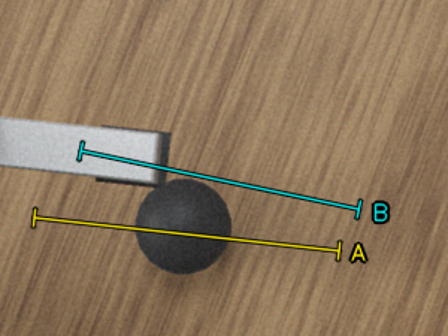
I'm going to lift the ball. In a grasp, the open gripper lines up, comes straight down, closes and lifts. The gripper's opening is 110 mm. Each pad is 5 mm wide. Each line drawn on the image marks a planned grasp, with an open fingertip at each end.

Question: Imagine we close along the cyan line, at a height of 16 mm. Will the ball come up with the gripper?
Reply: No.
